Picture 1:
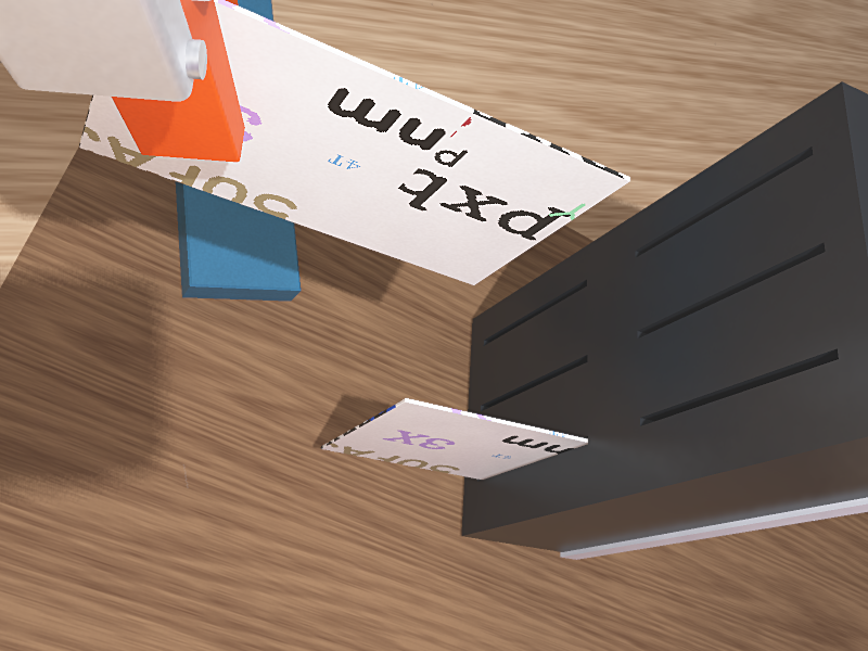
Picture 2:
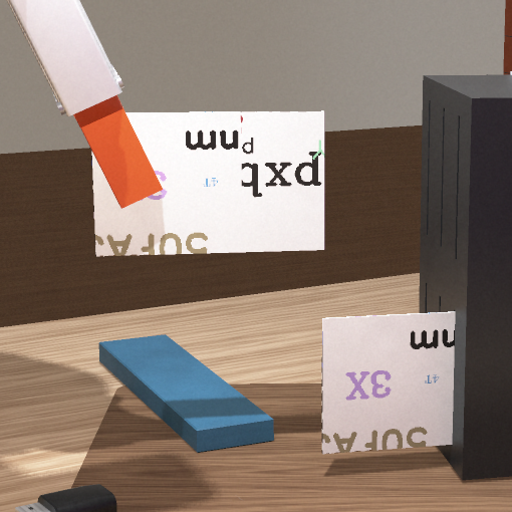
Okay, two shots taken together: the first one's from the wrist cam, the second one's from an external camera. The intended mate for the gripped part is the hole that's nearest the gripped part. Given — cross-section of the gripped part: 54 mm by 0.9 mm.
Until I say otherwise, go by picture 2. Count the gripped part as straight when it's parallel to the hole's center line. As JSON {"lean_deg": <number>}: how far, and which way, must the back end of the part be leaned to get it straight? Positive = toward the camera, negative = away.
{"lean_deg": 3}

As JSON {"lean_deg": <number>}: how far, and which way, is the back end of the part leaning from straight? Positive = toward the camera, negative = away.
{"lean_deg": -3}

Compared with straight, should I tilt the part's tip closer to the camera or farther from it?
Farther from the camera.
